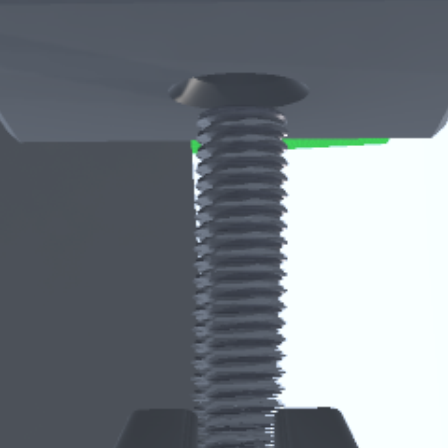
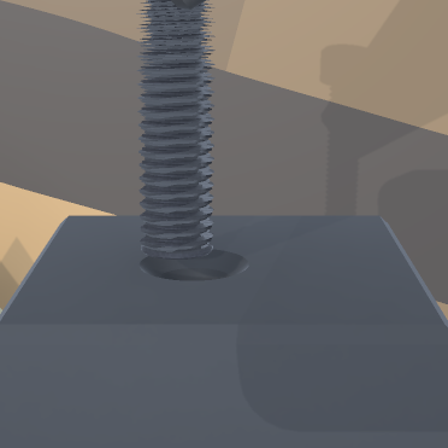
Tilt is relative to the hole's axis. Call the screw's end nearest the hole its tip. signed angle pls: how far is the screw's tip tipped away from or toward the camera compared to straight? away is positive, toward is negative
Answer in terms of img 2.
-2°
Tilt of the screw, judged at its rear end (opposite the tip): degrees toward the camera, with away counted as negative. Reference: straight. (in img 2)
-2°
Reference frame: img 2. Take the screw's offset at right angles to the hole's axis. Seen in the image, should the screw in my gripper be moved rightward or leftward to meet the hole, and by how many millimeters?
Rightward, 1.9 mm
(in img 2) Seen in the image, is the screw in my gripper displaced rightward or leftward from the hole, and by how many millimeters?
Leftward, 1.9 mm
